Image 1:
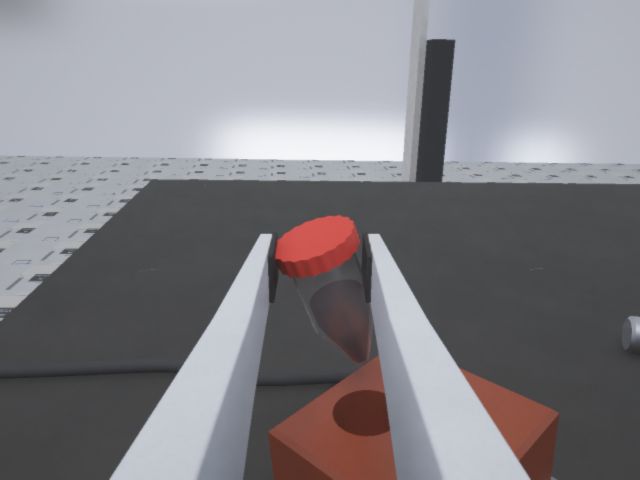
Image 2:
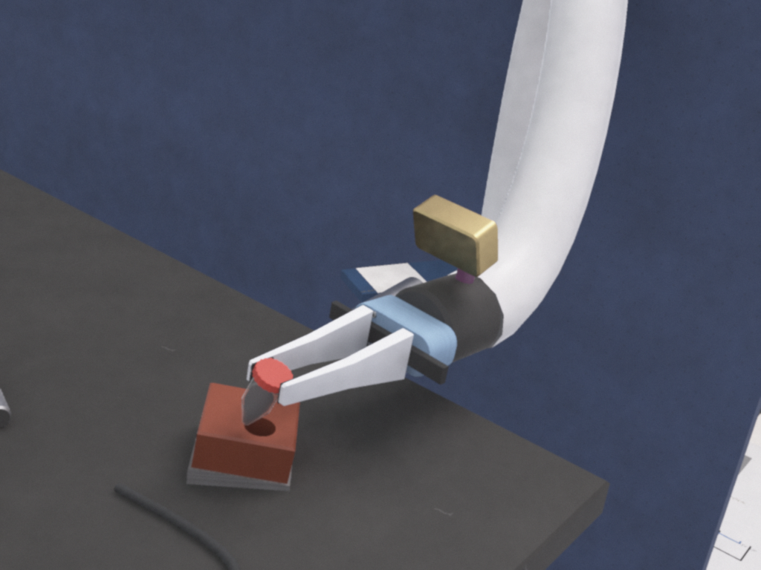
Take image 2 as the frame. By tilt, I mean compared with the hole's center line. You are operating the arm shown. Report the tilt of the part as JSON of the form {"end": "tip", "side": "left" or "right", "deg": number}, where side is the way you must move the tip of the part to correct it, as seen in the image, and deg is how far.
{"end": "tip", "side": "right", "deg": 14}
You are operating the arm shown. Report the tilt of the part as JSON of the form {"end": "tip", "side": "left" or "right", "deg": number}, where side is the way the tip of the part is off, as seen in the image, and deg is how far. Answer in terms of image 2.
{"end": "tip", "side": "left", "deg": 14}
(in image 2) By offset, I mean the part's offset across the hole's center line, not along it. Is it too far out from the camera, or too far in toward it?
Too far in toward the camera, 10.6 mm.
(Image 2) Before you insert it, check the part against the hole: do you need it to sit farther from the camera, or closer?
Farther
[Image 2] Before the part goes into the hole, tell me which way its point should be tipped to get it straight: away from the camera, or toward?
Toward
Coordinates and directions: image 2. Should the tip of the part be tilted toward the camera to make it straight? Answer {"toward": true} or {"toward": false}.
{"toward": true}
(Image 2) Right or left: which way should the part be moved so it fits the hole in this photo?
right
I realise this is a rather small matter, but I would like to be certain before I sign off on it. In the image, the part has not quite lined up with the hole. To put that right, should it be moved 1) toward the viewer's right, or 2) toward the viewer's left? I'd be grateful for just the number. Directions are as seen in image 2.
1
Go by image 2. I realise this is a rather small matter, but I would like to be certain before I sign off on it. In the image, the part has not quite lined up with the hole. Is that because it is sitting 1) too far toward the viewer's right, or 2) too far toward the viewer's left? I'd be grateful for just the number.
2
